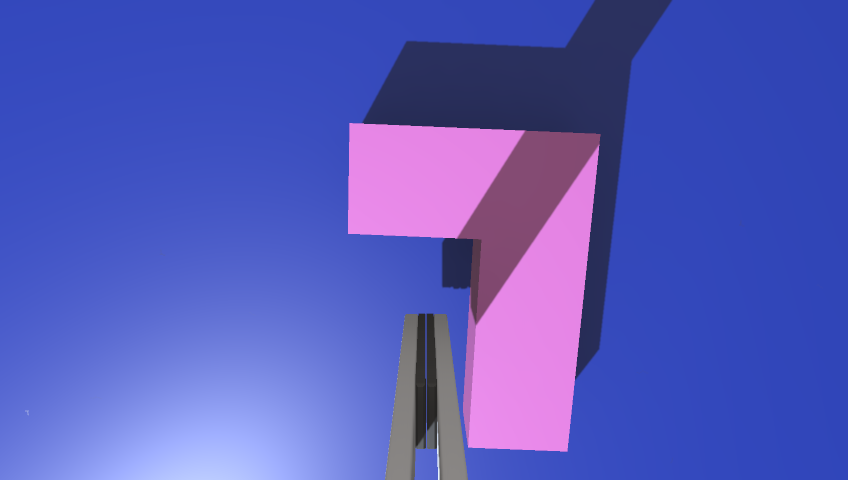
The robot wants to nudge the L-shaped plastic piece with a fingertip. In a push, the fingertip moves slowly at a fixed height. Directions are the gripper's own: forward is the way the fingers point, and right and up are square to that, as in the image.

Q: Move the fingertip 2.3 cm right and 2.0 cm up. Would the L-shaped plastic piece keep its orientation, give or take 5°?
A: No.
